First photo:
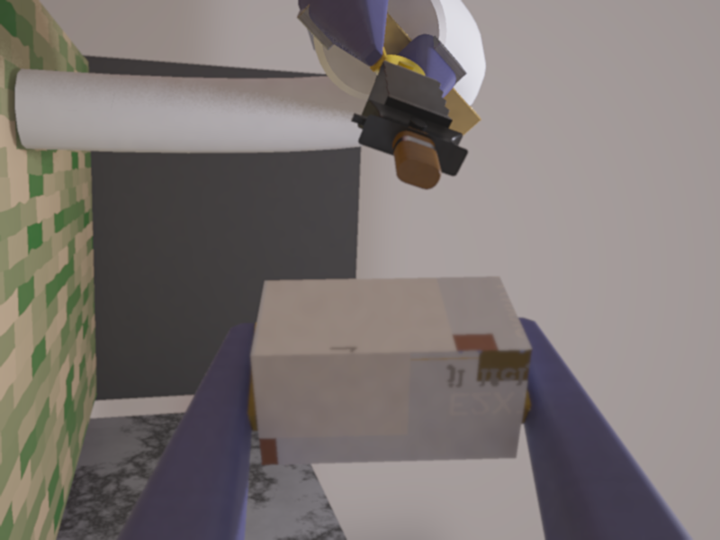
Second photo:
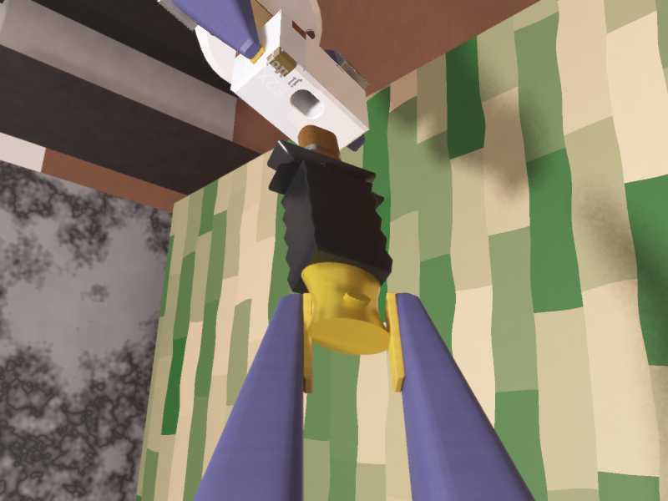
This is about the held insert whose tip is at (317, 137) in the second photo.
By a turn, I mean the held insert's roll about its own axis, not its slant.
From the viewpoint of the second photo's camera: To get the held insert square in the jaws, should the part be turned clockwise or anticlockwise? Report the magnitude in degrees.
anticlockwise, 25°

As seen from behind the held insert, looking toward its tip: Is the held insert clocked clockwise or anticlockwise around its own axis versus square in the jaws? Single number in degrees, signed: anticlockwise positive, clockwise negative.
-25

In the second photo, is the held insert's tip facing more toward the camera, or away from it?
away

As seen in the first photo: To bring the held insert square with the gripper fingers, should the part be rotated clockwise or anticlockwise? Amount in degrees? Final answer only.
clockwise, 25°

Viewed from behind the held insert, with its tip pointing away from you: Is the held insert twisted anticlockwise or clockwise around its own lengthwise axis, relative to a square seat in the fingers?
clockwise
